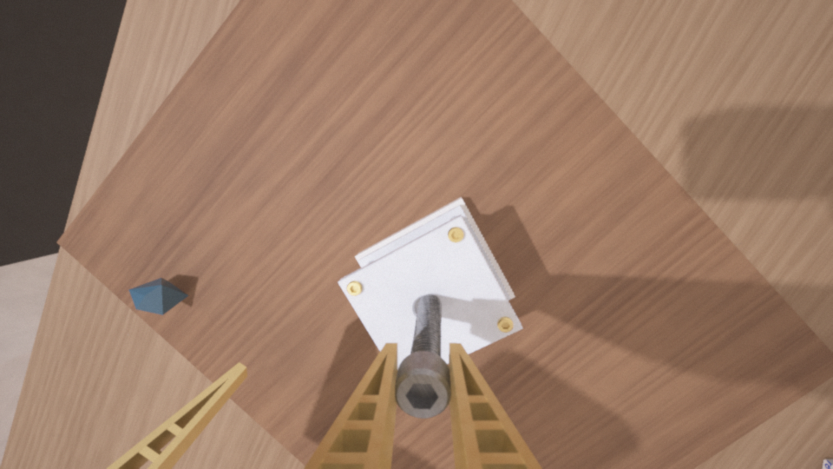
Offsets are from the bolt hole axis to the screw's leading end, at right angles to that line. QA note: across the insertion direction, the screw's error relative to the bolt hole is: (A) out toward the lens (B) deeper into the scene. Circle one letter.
A
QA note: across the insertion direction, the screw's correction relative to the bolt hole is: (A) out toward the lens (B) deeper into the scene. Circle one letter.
B
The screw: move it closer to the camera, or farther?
Farther
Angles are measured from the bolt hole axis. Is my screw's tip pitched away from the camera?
No.
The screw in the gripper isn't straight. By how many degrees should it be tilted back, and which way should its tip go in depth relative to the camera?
2°, tip away from the camera
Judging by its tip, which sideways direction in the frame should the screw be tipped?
Right
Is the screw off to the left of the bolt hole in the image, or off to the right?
It's off to the right.
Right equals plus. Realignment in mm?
-1.2 mm
